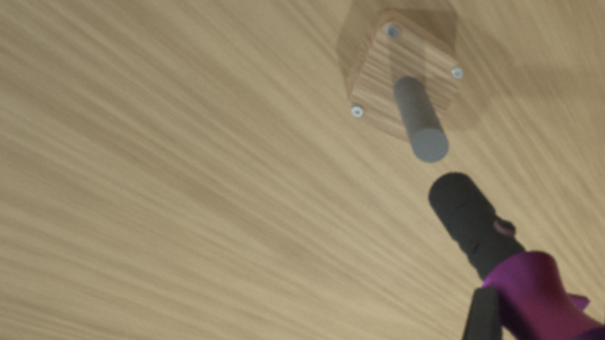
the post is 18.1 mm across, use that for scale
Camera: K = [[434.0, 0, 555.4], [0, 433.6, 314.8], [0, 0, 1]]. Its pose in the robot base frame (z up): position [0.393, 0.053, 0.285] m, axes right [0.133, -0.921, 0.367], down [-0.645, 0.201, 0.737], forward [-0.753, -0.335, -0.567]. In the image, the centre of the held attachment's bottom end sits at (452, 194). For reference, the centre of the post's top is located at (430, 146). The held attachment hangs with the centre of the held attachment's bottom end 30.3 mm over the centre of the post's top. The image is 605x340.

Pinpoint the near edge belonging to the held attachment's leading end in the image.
(444, 173)
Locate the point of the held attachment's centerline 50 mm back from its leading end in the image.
(499, 259)
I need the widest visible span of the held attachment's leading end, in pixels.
49 px
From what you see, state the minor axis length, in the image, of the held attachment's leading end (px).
41 px
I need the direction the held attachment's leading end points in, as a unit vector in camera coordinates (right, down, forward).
[-0.51, -0.68, 0.53]
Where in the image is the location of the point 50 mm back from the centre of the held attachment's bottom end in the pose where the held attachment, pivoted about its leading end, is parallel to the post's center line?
(480, 266)
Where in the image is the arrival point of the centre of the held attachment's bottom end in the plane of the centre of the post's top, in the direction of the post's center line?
(438, 159)
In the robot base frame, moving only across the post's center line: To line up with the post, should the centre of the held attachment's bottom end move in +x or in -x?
+x
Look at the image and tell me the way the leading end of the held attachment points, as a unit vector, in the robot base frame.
[-0.03, 0.16, -0.99]
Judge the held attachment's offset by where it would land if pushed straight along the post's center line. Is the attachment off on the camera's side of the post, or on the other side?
the other side
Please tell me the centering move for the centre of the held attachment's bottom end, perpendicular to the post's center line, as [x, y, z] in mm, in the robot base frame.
[7.4, 3.1, 0.0]
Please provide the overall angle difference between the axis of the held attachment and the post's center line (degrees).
9°
